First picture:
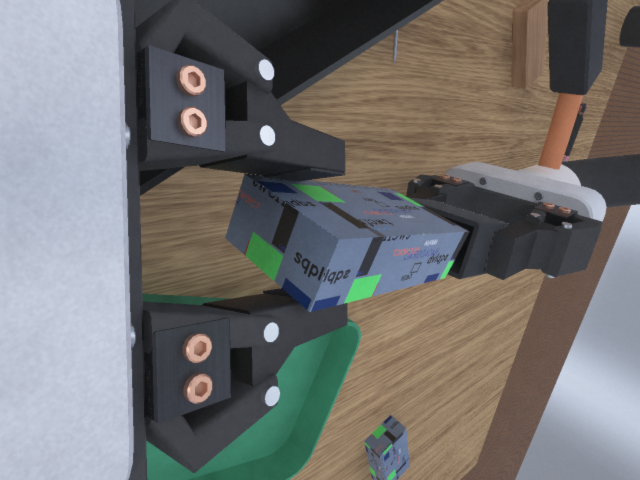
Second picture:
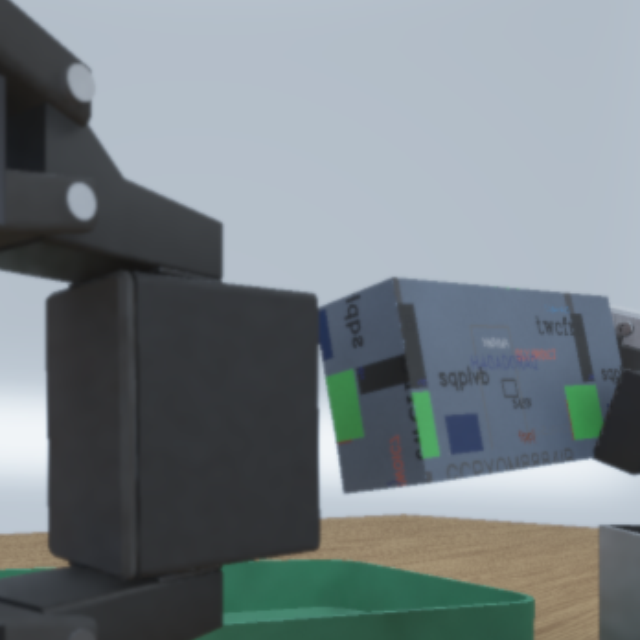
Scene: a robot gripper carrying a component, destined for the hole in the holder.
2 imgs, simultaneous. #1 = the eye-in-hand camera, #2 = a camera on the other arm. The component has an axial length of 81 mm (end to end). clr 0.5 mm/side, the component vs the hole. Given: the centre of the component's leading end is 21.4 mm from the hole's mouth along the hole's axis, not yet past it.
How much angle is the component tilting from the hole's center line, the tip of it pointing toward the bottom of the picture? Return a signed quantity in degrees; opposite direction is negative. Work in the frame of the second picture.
2
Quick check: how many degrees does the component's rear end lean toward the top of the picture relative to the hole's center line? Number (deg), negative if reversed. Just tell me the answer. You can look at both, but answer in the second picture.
2
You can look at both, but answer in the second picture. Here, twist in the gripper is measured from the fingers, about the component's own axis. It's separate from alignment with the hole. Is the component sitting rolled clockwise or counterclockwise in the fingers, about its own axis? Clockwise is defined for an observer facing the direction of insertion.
Clockwise
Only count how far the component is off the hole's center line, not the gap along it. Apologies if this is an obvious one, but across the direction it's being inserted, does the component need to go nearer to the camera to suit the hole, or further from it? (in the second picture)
further
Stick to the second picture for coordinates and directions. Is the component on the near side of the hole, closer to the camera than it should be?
Yes
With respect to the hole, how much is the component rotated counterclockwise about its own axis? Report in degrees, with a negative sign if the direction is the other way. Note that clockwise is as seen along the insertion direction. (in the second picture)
-10
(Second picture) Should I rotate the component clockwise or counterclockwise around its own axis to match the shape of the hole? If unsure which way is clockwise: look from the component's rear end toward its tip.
Counterclockwise
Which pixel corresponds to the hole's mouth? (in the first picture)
(427, 235)
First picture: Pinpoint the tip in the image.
(417, 231)
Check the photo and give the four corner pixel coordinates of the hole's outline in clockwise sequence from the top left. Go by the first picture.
(398, 201), (474, 226), (458, 274), (386, 243)
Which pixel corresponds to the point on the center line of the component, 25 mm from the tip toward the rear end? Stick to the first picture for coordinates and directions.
(385, 233)
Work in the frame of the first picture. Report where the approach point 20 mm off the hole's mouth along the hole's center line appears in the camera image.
(404, 236)
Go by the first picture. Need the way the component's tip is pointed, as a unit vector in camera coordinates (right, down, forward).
[0.64, -0.05, 0.77]
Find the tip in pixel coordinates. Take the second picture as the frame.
(366, 390)
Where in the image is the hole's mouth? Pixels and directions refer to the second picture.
(269, 422)
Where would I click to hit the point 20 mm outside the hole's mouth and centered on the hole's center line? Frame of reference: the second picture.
(345, 420)
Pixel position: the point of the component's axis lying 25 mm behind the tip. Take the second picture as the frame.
(445, 387)
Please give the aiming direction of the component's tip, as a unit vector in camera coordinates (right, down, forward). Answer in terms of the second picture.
[-0.81, 0.05, -0.58]
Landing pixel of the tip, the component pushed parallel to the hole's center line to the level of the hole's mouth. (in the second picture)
(284, 389)
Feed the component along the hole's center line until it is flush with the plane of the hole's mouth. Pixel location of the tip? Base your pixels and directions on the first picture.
(441, 231)
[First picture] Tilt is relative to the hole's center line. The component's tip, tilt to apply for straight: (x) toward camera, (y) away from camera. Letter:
x
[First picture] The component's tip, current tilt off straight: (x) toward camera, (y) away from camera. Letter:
y
